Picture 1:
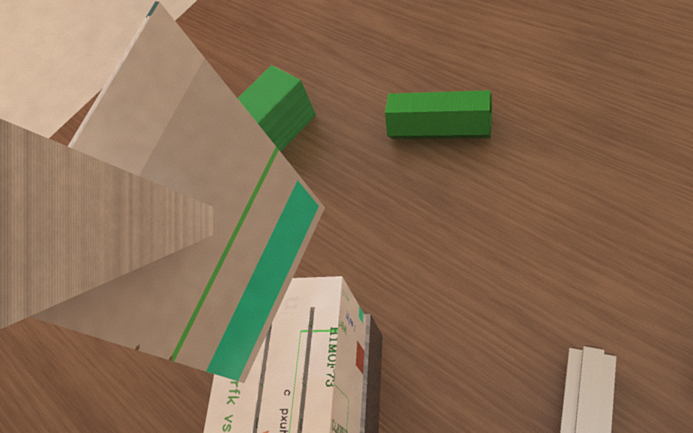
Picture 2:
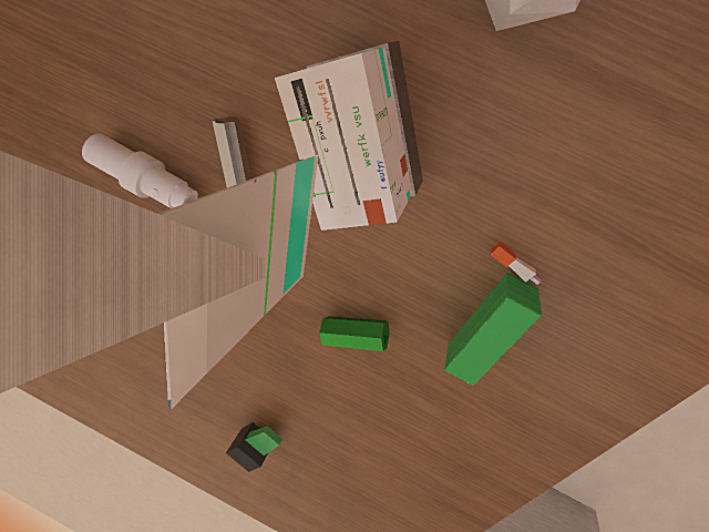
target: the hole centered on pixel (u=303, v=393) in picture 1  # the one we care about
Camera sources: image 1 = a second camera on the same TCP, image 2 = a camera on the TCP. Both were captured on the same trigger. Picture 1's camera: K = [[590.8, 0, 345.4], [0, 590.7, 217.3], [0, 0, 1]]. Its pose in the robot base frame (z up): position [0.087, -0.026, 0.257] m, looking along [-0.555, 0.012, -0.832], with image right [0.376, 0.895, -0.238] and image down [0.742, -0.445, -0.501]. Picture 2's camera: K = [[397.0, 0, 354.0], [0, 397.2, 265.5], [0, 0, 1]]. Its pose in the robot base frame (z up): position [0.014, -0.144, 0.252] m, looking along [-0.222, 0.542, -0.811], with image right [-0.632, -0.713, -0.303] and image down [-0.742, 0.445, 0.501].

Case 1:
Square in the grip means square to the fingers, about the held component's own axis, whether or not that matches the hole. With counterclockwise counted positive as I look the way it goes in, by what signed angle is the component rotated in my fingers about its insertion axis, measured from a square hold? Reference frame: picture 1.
-17°
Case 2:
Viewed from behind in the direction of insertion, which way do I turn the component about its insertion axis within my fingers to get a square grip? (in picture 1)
Anticlockwise
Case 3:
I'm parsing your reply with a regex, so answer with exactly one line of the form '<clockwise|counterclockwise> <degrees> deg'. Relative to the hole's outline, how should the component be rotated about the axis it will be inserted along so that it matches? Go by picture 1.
counterclockwise 22 deg
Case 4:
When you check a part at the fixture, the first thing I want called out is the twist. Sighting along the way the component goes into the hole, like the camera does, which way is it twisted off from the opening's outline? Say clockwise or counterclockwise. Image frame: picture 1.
clockwise
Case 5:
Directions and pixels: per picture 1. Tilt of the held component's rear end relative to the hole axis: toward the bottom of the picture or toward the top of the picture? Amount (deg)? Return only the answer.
Down, 7°
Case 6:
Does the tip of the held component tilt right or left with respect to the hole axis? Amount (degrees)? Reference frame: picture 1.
Right, 3°
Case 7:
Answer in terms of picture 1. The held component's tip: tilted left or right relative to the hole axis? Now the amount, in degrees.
Right, 3°
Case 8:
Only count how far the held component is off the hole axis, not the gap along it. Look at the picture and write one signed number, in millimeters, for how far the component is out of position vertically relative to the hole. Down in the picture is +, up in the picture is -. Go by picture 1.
-22 mm
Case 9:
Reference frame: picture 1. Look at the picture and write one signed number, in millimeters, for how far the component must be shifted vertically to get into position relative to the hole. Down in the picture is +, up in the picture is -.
+22 mm
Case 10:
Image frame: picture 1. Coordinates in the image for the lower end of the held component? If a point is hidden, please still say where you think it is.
(285, 291)
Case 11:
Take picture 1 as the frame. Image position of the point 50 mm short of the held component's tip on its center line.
(193, 225)
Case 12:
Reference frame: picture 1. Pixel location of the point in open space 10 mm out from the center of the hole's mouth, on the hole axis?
(292, 384)
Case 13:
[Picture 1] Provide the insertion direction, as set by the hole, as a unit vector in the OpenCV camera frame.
[0.24, 0.50, 0.83]
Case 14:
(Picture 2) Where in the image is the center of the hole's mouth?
(315, 151)
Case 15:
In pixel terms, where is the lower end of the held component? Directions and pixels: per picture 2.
(309, 219)
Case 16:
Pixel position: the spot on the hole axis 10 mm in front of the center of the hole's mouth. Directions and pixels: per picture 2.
(306, 158)
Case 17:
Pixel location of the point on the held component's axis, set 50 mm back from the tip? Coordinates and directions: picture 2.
(246, 265)
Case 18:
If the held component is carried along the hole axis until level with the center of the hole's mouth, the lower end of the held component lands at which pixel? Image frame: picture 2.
(329, 198)
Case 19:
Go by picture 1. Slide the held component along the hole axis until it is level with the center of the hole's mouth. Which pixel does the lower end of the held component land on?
(310, 321)
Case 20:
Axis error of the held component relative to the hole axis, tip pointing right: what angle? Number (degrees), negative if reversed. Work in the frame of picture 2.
-1
